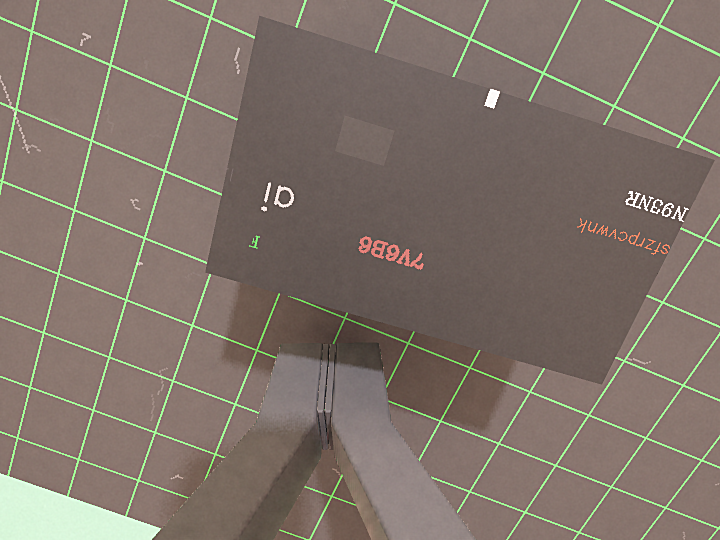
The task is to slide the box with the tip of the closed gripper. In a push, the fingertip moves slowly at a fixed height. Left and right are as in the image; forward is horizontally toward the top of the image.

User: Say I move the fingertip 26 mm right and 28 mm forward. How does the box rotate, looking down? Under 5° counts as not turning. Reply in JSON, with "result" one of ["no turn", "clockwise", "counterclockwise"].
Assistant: {"result": "counterclockwise"}

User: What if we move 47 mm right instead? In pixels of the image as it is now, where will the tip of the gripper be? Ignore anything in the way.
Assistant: (551, 366)

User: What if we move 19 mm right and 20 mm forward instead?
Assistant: (424, 277)
